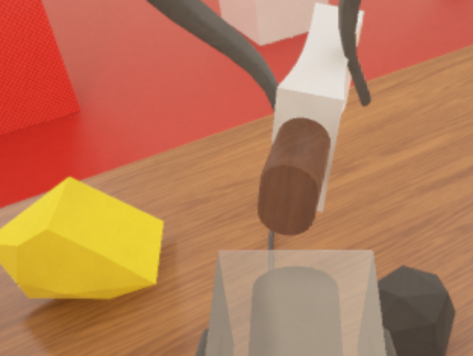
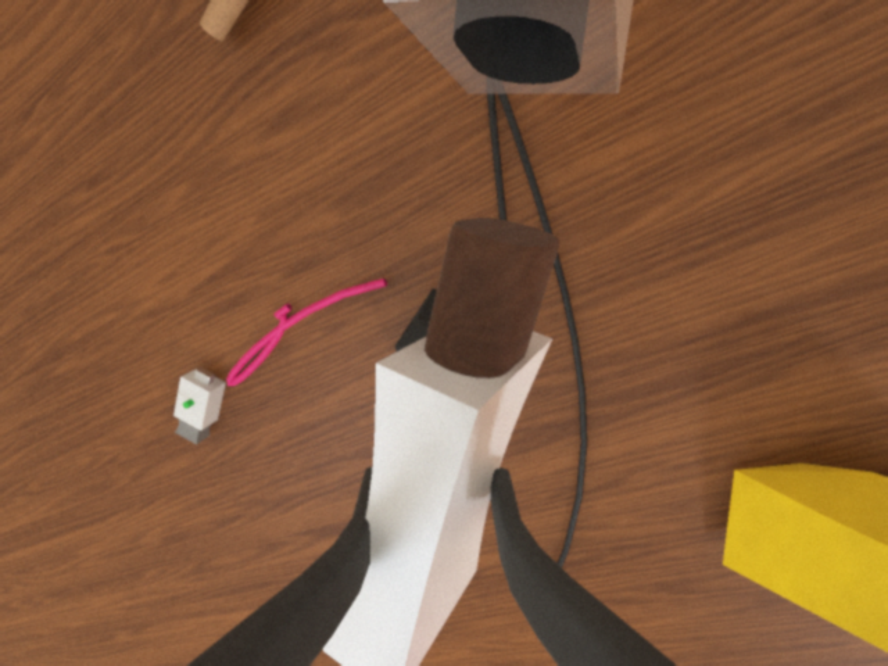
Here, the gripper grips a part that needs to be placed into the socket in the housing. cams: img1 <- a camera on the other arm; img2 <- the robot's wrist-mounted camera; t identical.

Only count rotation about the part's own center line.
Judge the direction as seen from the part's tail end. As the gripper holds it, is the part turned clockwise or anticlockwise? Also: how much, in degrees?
28 deg anticlockwise
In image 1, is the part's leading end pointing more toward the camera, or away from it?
toward
